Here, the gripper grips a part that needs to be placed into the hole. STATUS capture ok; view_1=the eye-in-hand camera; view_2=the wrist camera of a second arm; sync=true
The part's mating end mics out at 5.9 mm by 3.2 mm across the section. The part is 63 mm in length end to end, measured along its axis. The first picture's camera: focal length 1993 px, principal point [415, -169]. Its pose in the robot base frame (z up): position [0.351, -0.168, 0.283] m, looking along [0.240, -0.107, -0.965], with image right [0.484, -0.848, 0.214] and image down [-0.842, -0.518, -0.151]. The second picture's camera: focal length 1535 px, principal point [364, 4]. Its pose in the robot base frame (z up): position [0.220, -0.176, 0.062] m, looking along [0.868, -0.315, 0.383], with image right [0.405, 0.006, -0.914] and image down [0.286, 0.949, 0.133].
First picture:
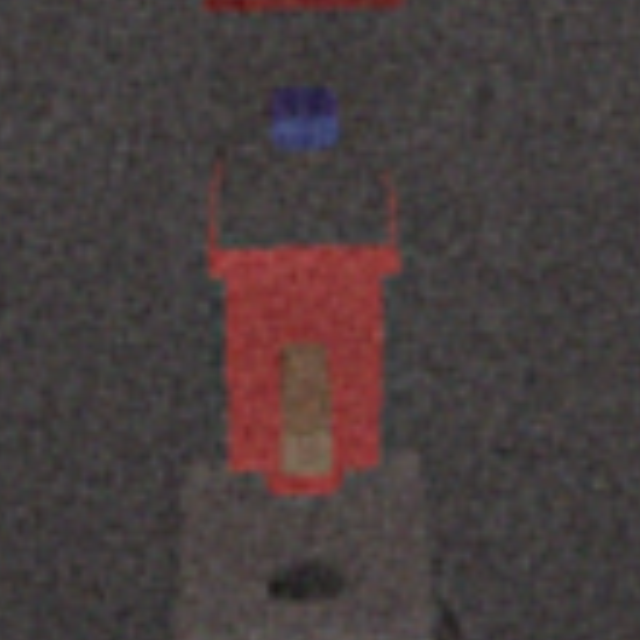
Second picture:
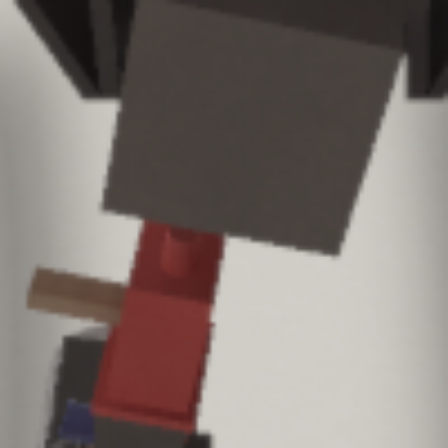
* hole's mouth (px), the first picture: [308, 580]
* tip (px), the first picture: [303, 480]
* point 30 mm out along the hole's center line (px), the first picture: [292, 248]
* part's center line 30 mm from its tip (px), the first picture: [303, 133]
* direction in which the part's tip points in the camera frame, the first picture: [-0.02, 0.91, 0.41]
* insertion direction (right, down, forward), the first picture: [0.01, 0.91, 0.42]
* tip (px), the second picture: [187, 219]
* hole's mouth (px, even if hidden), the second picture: [181, 154]
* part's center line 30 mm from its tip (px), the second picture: [145, 405]
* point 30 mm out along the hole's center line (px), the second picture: [136, 363]
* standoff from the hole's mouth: 8.0 mm
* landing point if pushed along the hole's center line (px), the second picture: [200, 158]
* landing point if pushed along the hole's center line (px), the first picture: [307, 562]

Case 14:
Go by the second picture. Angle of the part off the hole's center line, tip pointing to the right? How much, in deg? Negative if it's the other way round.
0

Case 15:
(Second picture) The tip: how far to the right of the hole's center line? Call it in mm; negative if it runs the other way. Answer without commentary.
1.7

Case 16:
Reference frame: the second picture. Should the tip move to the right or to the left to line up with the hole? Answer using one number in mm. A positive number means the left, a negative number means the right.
1.7

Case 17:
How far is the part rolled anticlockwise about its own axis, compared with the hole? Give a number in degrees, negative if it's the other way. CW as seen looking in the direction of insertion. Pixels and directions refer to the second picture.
0

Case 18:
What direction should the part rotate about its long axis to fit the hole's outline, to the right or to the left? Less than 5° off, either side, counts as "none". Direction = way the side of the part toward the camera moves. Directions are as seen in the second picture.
none

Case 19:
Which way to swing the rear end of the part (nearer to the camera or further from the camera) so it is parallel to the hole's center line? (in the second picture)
nearer
